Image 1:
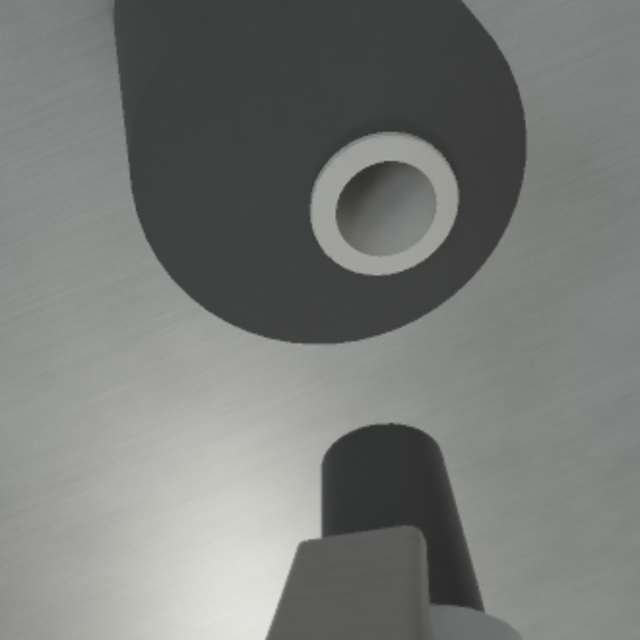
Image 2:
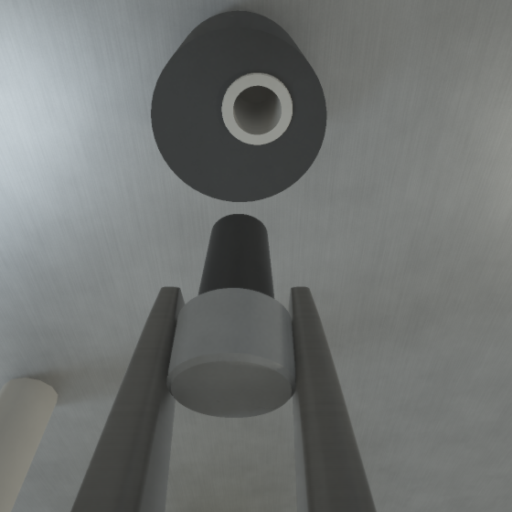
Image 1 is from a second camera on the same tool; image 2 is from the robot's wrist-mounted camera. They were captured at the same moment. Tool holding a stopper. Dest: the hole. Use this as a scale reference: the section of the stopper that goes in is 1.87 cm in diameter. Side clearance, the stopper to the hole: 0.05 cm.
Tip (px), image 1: [382, 467]
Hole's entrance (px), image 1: [386, 210]
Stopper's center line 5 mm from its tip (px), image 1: [386, 495]
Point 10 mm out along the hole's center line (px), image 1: [400, 239]
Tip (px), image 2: [239, 235]
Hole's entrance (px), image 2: [257, 111]
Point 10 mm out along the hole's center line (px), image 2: [258, 119]
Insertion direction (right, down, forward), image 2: [-0.03, -0.57, 0.82]
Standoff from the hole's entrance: 66.0 mm
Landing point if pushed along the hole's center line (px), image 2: [240, 148]
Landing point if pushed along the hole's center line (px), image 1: [295, 208]

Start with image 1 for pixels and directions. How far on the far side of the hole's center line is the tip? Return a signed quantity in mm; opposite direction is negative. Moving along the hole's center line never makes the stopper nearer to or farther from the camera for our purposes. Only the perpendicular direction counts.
-7.5

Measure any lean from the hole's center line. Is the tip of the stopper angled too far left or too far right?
Too far right

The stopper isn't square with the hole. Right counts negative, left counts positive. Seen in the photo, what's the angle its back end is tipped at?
8°

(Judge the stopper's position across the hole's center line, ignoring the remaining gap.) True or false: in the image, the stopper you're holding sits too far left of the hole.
True

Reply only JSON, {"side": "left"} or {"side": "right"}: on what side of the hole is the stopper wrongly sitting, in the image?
{"side": "left"}

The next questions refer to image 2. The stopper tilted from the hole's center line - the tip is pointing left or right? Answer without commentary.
Right

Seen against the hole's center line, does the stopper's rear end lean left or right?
Left

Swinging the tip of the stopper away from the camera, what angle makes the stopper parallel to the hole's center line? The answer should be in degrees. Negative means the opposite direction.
8
